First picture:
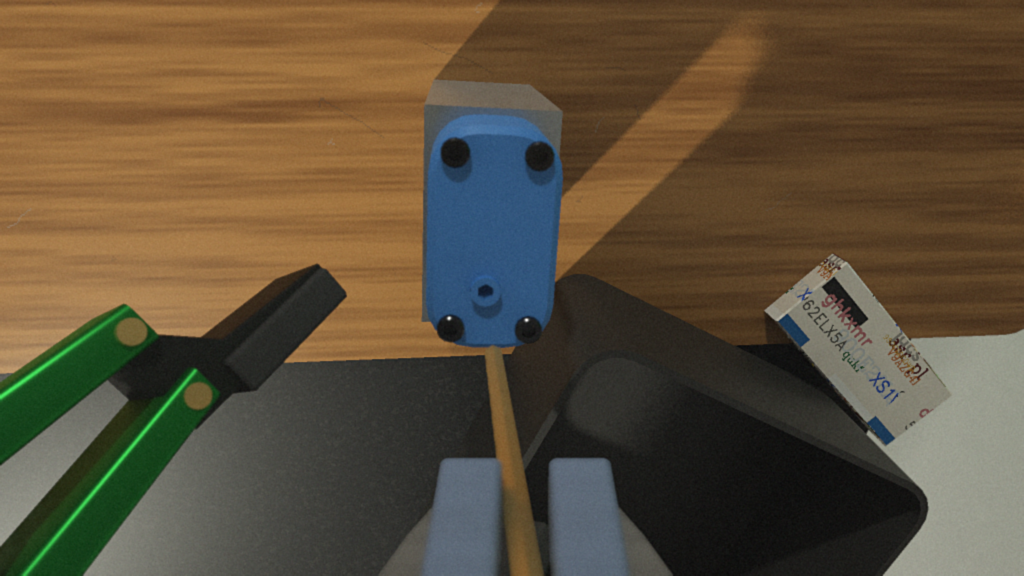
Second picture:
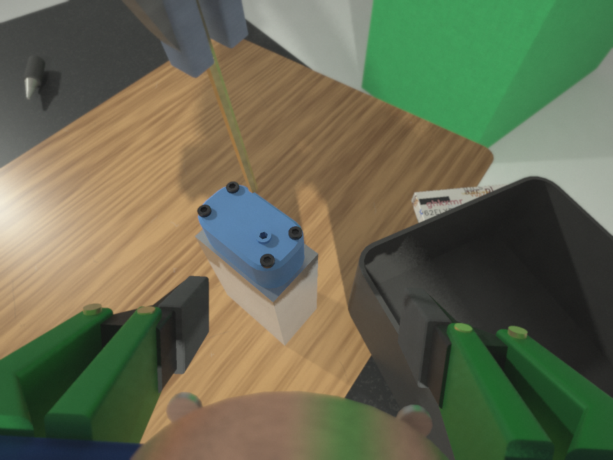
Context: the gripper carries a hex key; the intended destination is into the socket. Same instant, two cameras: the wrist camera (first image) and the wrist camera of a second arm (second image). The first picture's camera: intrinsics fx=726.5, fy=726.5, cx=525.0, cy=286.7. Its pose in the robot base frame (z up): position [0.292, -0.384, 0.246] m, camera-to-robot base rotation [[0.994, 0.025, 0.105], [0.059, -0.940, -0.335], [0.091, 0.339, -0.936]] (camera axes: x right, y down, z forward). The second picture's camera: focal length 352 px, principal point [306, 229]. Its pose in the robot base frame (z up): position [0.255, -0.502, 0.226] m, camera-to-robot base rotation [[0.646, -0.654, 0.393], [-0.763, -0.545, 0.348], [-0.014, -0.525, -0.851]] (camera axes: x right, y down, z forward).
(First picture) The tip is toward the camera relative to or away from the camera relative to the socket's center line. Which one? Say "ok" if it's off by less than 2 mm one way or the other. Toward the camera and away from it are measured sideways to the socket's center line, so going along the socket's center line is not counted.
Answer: ok
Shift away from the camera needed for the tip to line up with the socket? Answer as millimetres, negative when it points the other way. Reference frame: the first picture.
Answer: -0.2
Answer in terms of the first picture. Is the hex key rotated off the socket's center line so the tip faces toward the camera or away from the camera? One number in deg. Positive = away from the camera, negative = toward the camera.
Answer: +6
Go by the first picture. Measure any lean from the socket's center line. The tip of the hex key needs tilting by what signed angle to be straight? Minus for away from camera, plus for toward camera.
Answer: +6°
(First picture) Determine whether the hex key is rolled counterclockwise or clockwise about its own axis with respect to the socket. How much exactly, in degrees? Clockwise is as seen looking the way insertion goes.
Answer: 4° counterclockwise
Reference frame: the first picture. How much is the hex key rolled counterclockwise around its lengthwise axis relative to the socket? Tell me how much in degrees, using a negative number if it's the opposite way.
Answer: +4
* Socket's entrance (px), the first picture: [485, 292]
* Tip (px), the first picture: [493, 353]
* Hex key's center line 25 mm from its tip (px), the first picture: [501, 409]
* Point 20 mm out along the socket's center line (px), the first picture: [489, 328]
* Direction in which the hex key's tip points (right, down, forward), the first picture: [-0.09, -0.23, 0.97]
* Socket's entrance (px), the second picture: [263, 235]
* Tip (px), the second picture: [253, 190]
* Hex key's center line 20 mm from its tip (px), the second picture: [238, 145]
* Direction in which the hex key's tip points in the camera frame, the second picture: [0.10, 0.58, 0.81]
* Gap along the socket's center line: 30.6 mm
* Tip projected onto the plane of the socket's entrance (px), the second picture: [263, 235]
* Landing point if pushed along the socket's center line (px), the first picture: [486, 292]
